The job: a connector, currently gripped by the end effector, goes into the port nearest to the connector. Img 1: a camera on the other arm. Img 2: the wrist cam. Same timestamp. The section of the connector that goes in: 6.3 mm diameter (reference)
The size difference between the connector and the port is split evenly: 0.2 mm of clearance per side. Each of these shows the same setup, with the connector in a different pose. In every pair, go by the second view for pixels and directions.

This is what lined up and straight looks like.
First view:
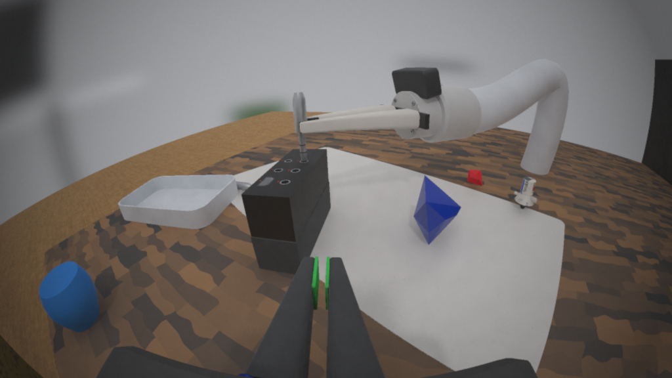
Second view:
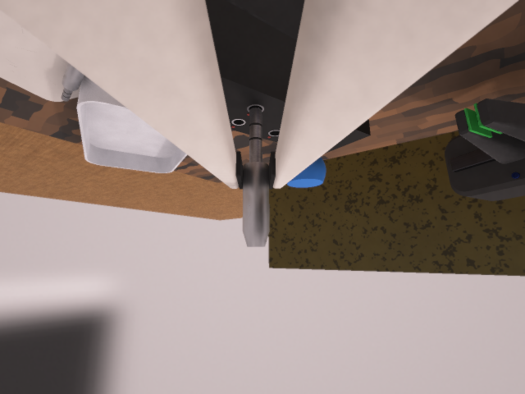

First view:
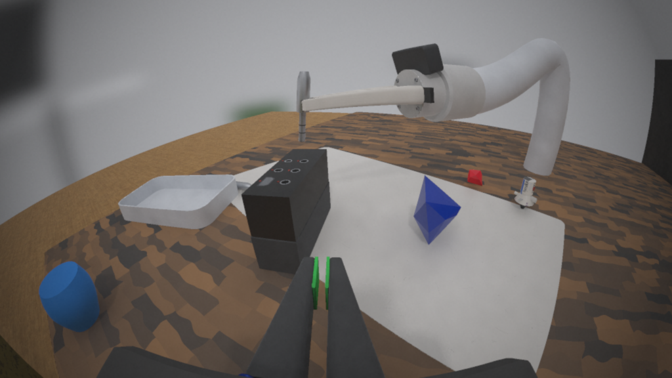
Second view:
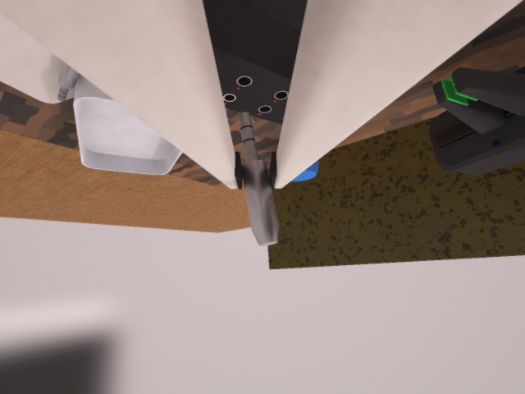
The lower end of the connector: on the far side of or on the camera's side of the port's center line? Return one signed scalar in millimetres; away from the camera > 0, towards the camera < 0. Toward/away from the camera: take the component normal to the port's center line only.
0.0
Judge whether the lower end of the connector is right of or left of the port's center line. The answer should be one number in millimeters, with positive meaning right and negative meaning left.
-1.3
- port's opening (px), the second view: [244, 81]

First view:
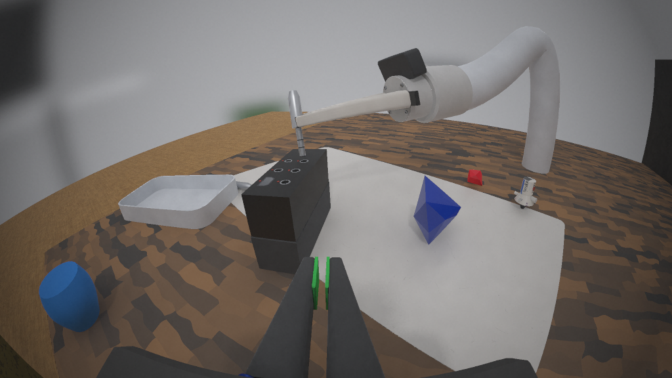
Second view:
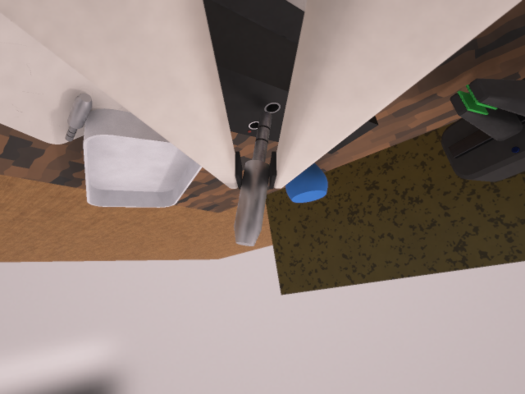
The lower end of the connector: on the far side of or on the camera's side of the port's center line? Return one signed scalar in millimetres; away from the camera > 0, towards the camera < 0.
-0.9
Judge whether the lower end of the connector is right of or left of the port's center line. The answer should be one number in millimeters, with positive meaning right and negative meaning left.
-3.8
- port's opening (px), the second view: [272, 107]
